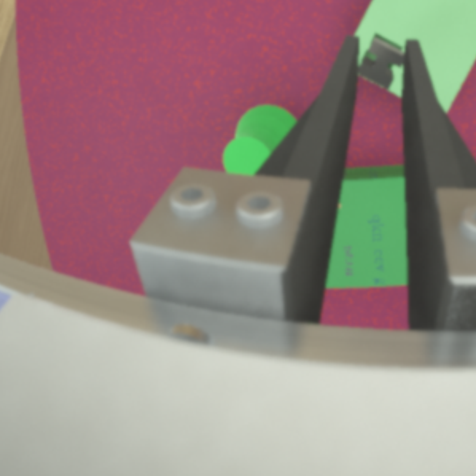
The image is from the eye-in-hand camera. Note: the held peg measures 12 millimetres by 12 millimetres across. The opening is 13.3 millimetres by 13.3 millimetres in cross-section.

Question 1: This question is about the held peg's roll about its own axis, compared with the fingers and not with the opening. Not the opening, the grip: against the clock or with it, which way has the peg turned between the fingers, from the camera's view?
with
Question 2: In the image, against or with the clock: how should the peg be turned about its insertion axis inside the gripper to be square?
against the clock
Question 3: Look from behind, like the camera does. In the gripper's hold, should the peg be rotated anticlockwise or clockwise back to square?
It should be rotated anticlockwise by 24.2 degrees.
